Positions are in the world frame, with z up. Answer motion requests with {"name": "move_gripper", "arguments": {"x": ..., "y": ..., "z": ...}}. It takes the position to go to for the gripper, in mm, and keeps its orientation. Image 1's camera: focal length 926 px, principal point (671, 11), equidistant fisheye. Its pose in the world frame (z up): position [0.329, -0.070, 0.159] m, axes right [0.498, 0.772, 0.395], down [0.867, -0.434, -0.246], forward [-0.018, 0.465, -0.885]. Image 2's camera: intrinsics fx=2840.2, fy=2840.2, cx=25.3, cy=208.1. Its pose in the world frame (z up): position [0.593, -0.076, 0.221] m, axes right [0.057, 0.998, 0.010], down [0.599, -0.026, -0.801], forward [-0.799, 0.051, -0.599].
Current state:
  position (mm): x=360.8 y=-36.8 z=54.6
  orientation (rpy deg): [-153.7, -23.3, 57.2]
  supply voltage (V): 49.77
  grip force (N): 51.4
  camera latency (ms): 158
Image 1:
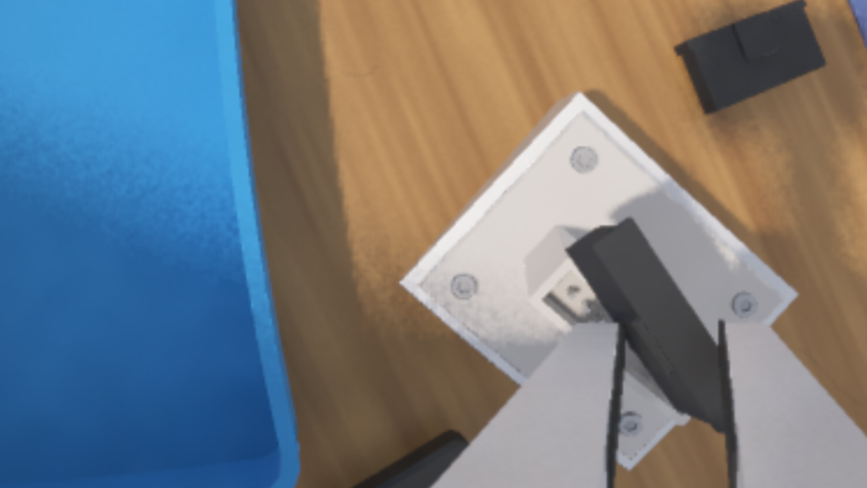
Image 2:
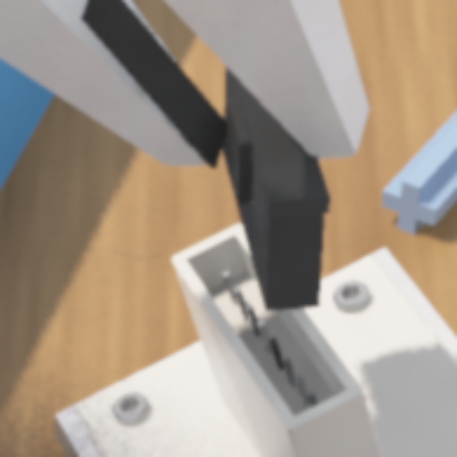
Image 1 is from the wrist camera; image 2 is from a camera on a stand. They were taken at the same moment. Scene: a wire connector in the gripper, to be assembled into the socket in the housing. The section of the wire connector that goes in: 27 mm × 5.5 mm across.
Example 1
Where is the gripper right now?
x=360.8 y=-36.8 z=54.6

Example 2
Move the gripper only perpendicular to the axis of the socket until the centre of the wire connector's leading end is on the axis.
{"name": "move_gripper", "arguments": {"x": 366.1, "y": -39.7, "z": 53.2}}
